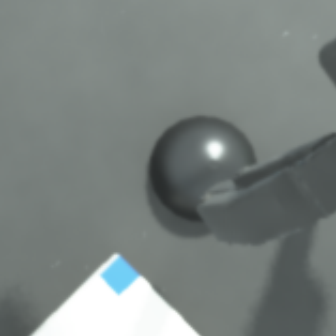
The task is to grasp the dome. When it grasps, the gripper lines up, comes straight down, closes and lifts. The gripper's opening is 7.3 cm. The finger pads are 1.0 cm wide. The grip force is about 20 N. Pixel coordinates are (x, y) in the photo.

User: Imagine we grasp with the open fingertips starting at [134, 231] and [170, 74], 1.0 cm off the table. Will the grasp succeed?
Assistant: No.
